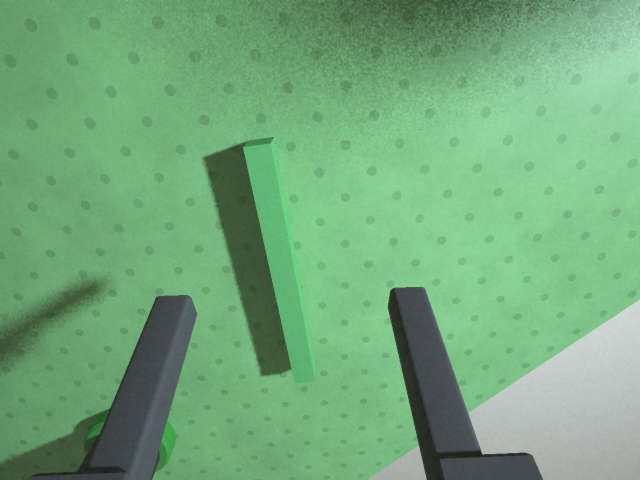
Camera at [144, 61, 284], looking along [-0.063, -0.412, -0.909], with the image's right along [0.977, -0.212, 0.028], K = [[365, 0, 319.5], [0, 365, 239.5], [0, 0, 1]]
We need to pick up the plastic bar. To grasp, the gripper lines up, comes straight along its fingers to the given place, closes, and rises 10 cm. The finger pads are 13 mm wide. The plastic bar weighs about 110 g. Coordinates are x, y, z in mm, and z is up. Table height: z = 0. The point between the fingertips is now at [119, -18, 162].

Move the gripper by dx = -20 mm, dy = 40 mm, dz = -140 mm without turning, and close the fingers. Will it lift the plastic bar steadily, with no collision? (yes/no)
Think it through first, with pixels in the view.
Open fingertips: [204, 148] and [313, 145]
Their height above the table: 22 mm
Way in: clear.
The fingers overlap it by 8 mm from their tips.
Width at the pads: 19 mm
Once gripped, the pads press on it head-on.
Weight: about 110 g
Center of mass: [285, 273]
The pads can hold that.
Answer: yes

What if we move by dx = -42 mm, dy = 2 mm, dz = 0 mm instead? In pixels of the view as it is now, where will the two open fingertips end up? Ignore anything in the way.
[93, 321] and [285, 314]

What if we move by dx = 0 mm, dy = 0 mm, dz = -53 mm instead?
[223, 247] and [368, 242]

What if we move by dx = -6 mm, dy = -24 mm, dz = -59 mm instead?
[229, 282] and [363, 278]

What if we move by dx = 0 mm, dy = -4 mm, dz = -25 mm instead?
[213, 280] and [378, 275]

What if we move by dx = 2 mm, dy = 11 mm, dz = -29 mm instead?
[208, 246] and [377, 241]

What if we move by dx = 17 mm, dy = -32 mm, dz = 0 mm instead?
[259, 358] and [437, 351]

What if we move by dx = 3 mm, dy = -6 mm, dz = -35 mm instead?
[225, 271] and [381, 266]

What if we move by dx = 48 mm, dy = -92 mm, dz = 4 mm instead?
[354, 447] and [513, 440]
